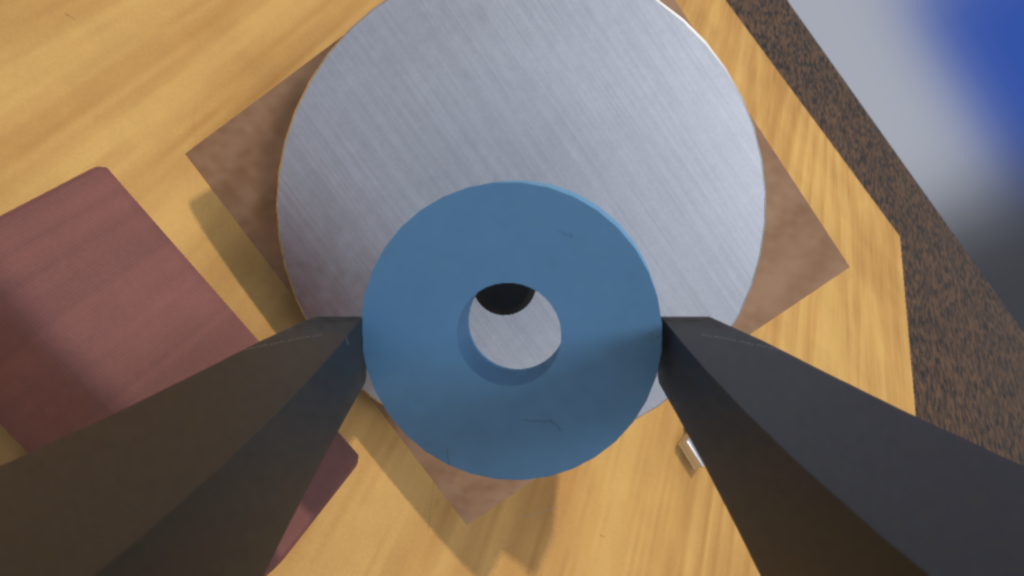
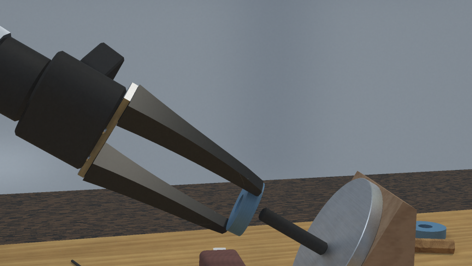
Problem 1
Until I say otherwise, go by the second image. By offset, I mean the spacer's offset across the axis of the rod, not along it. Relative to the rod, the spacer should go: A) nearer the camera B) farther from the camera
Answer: B
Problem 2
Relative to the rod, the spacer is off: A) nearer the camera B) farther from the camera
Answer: A
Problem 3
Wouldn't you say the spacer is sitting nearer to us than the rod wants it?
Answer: Yes
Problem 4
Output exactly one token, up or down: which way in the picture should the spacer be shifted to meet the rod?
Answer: up
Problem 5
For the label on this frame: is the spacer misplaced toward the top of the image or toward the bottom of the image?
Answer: Bottom
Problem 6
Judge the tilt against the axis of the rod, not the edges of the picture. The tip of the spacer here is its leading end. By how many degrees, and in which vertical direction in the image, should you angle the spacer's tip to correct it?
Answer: 4° down
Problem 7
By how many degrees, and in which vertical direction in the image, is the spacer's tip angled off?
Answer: 4° up
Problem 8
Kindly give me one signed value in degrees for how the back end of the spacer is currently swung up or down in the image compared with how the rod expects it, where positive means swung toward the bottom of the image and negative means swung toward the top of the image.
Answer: +4°
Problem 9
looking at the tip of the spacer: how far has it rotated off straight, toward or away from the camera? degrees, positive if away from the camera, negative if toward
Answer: -5°
